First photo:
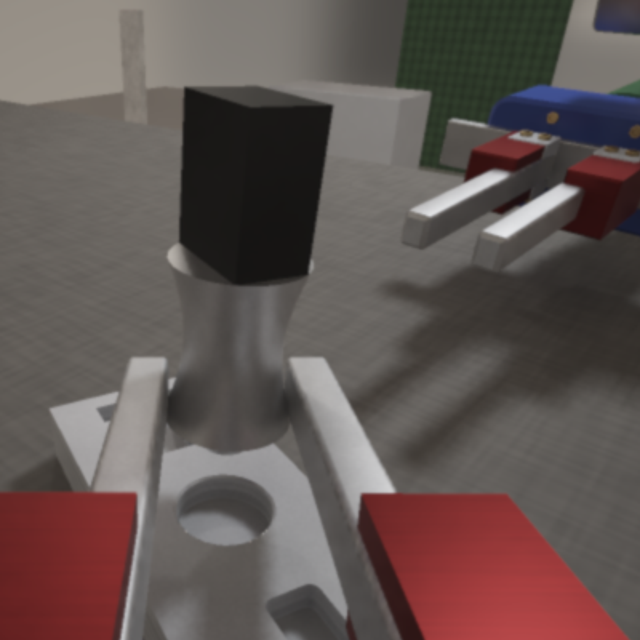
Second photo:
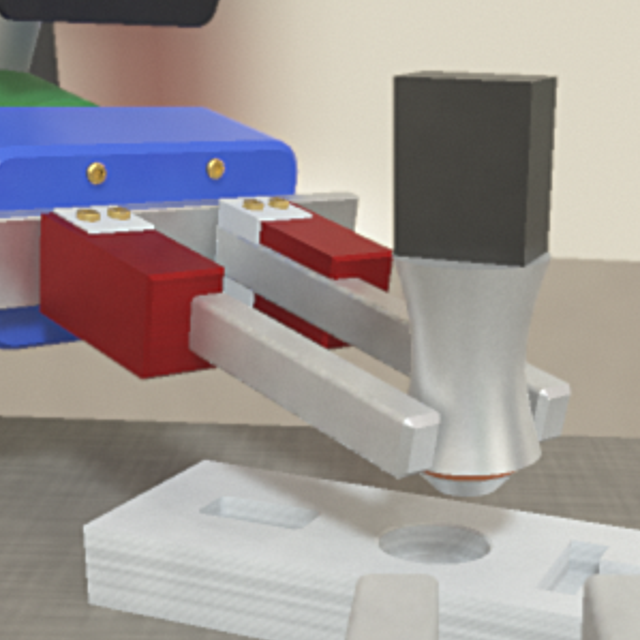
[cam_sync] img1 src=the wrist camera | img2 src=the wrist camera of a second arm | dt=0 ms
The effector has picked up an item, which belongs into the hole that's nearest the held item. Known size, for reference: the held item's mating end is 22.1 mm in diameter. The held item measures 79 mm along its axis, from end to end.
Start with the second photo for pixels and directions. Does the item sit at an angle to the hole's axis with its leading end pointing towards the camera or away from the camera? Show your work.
If it were straight, the item would be seen about 72° from end-on
It's seen about 70° from end-on
Its tail end leans 72 - 70 = 2° towards the camera, so its leading end points away from the camera
=> away
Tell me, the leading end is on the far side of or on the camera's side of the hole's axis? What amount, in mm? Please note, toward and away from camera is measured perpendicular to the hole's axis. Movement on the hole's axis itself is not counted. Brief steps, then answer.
The second photo: leading end at (465, 484), hole at (434, 542)
The first photo: leading end at (224, 438), hole at (224, 507)
Let g be the gap along the axis, d the offset away from the second photo's camera, and s the offset to the right in the second photo
s ≈ 6.0 mm
In the second photo it looks 12.2 mm out along the axis: 0.93 g + 0.36 d = 12.2
In the first photo it looks 16.8 mm out along the axis: 0.74 g - 0.5 d + 0.46 s = 16.8
Solving: g = 15.3 mm, d = -5.5 mm
=> 5.5 mm to the camera's side
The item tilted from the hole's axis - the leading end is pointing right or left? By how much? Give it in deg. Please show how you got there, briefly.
Leading end at (465, 484)
50 mm back along its center line: (471, 238)
If it were straight, that would be at (479, 236)
The difference has a component of 8.0 px left
At about 5.23 px/mm, that's 8.0 / 5.23 = 1.5 mm
Its tail end leans asin(1.5 / 50) = 2° that way, so its leading end points right
=> 2° right
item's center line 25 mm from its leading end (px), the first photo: (232, 350)
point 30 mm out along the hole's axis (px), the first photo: (227, 407)
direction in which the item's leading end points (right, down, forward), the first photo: [-0.04, 0.85, 0.52]
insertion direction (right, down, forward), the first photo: [0.00, 0.85, 0.52]
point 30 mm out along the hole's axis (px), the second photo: (440, 407)
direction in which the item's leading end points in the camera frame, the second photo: [-0.02, 0.89, 0.45]
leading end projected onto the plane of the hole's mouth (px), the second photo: (461, 553)
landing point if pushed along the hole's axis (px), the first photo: (223, 485)
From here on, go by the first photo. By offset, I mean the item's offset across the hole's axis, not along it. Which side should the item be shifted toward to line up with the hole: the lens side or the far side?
the lens side
